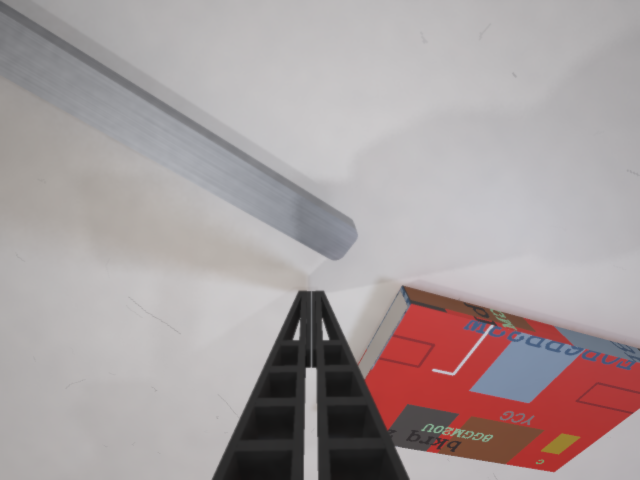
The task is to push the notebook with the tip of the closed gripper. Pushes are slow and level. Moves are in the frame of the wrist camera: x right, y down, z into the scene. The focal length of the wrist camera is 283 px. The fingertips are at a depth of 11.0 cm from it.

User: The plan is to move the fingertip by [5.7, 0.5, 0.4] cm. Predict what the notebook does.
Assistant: It slides, and turns clockwise by about 10° (seen from above).

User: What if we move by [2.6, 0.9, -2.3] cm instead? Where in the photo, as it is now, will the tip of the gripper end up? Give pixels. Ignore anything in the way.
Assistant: [393, 345]
